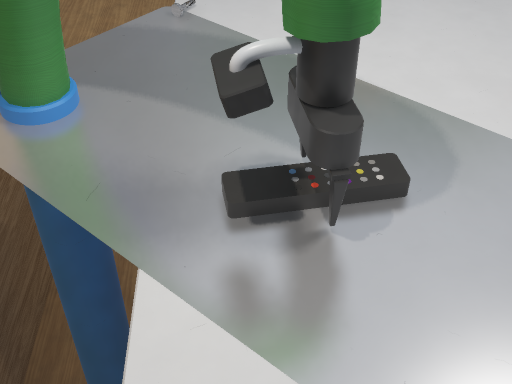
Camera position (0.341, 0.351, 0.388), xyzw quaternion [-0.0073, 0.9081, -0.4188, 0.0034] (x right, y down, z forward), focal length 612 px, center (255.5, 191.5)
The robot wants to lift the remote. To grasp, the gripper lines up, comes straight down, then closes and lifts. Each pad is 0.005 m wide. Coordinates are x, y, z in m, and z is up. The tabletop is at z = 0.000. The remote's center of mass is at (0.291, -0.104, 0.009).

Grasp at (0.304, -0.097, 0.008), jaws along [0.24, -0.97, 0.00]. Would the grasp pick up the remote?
Yes
